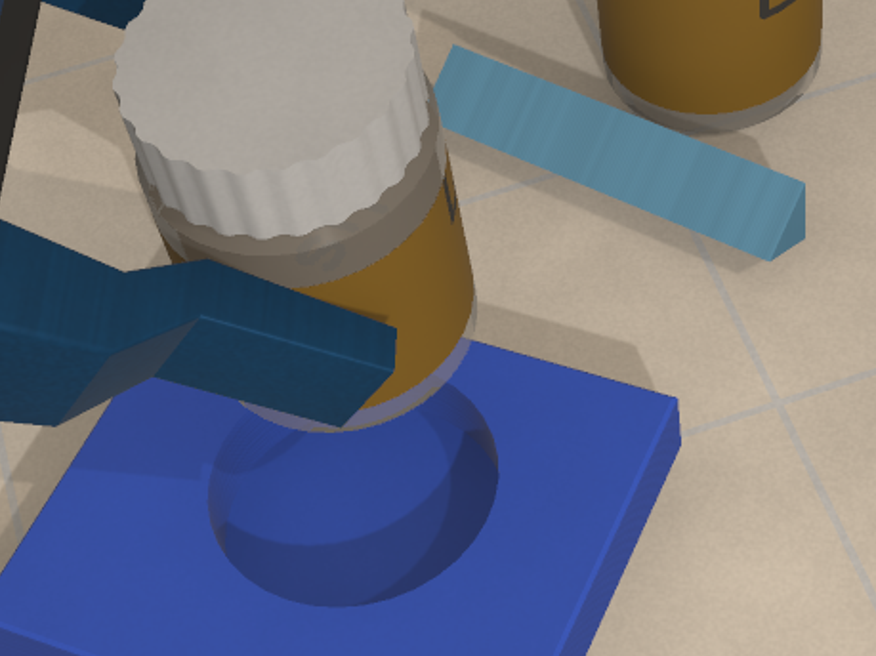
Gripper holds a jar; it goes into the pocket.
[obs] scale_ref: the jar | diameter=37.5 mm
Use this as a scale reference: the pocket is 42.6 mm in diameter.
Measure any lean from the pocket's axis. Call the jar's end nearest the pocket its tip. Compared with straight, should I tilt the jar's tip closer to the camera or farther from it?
Closer to the camera.
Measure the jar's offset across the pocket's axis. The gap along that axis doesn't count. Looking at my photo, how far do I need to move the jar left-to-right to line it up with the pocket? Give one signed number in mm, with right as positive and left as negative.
-5 mm
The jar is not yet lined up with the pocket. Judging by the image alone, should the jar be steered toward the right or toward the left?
Toward the left
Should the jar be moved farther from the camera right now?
No
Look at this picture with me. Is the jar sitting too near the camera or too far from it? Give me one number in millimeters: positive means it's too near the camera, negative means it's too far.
-9 mm
